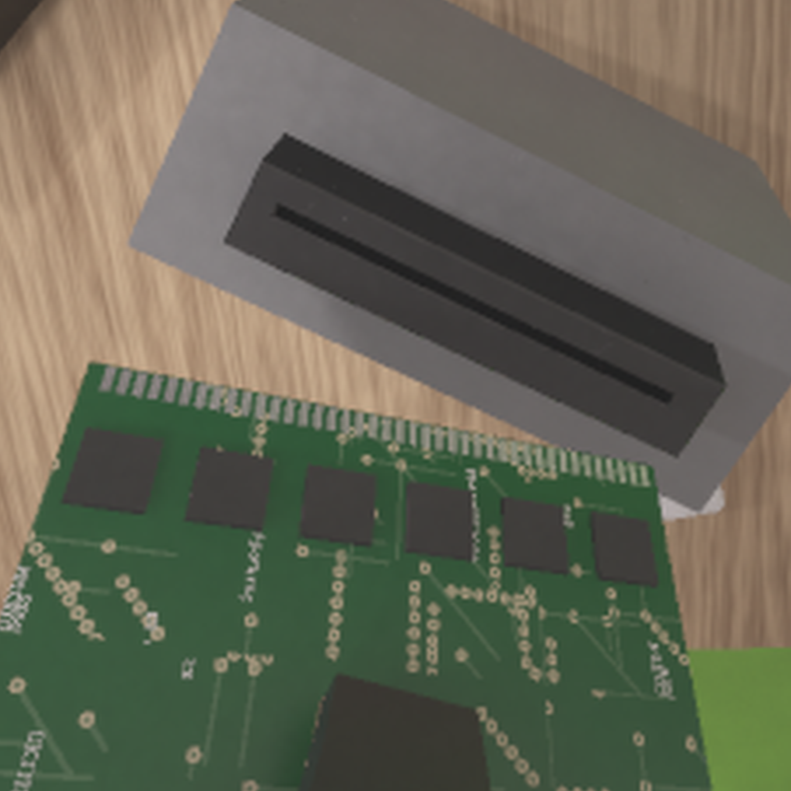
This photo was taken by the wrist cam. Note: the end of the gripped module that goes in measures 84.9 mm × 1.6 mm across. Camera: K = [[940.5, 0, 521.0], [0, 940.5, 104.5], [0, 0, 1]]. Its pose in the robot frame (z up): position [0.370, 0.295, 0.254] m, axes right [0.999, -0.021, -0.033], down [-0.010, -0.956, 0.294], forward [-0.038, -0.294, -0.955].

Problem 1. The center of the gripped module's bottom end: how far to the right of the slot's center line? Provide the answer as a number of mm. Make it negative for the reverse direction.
-9.8

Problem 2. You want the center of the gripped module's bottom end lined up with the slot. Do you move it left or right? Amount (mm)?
right, 9.8 mm

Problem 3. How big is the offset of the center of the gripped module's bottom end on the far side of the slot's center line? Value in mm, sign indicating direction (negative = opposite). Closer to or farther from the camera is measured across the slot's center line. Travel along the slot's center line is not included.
-5.3

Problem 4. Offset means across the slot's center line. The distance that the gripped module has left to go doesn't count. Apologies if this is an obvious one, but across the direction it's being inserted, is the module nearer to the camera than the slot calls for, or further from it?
nearer

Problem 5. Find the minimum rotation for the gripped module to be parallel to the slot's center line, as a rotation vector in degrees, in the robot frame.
[-22, -5, 0]

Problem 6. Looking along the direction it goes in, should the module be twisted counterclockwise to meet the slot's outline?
No.

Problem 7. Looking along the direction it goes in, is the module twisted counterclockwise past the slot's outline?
Yes.

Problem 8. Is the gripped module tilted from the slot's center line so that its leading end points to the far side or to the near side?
near side

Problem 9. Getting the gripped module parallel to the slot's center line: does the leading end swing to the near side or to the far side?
far side

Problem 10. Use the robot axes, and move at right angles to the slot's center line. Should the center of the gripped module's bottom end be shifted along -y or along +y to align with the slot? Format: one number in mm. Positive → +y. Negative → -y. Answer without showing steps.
-7.3

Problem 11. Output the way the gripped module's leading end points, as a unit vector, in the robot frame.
[-0.08, 0.38, -0.92]

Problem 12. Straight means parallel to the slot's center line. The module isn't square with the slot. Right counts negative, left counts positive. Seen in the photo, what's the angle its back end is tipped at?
-9°

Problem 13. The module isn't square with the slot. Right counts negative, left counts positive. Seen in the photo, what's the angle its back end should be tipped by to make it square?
9°

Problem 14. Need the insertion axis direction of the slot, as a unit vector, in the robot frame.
[0.00, 0.00, -1.00]
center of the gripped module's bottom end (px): [395, 420]
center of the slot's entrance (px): [478, 308]
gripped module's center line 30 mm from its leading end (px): [385, 641]
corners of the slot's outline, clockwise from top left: [284, 208], [669, 394], [663, 404], [278, 219]
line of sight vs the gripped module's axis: 58 degrees
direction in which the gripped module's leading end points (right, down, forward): [-0.06, -0.63, 0.77]
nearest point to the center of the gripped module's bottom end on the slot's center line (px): [455, 462]
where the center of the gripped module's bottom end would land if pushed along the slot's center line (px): [433, 275]
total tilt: 23 degrees
